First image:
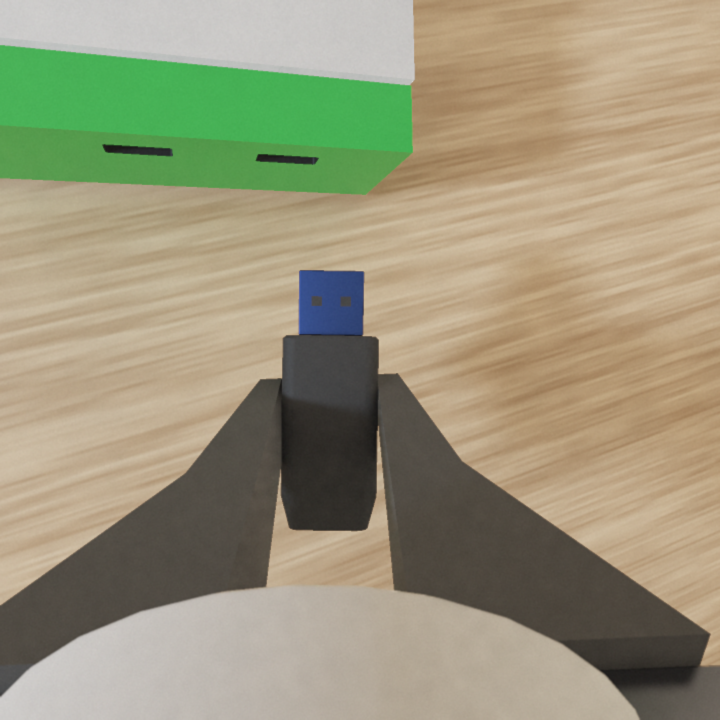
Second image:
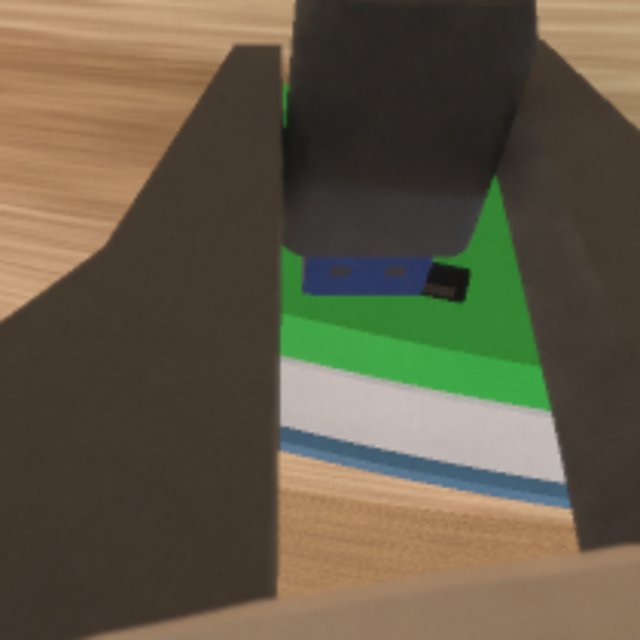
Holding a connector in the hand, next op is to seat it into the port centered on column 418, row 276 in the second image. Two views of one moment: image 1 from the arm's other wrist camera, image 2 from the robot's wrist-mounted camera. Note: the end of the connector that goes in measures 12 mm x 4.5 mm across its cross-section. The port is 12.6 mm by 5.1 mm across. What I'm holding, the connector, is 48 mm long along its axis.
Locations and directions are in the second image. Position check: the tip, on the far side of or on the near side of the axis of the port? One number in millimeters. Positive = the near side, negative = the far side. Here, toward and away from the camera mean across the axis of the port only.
14
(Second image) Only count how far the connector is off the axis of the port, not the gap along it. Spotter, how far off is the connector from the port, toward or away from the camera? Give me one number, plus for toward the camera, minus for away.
+14 mm
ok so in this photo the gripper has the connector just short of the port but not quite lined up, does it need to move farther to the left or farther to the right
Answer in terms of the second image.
farther to the right
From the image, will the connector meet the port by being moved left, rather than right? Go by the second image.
No
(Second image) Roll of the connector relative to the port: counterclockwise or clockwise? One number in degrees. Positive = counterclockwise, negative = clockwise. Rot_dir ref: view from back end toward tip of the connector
15.1
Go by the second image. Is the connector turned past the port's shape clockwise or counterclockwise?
counterclockwise
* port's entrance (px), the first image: (287, 159)
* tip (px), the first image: (332, 271)
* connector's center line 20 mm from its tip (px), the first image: (330, 378)
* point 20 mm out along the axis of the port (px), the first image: (289, 256)
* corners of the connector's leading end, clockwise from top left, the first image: (298, 269), (364, 270), (364, 273), (301, 272)
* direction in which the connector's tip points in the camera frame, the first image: [0.02, -1.00, -0.02]
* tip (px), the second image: (361, 276)
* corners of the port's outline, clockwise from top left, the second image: (373, 249), (472, 269), (464, 304), (364, 283)
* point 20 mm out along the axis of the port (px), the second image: (436, 195)
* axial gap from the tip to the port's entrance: 25 mm
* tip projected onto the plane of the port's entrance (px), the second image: (347, 369)
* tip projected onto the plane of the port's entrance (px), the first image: (328, 137)
